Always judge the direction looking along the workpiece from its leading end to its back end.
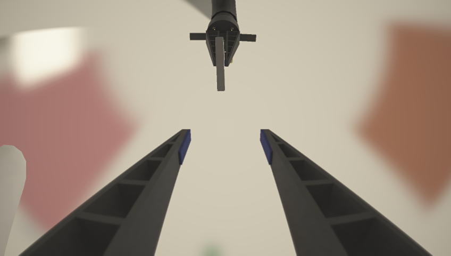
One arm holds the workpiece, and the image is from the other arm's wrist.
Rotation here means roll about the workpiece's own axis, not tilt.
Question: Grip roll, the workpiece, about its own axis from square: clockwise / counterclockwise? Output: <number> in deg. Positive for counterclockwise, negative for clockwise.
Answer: +3.5

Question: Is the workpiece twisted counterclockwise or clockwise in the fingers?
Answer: counterclockwise

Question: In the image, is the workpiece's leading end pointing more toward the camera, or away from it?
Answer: toward
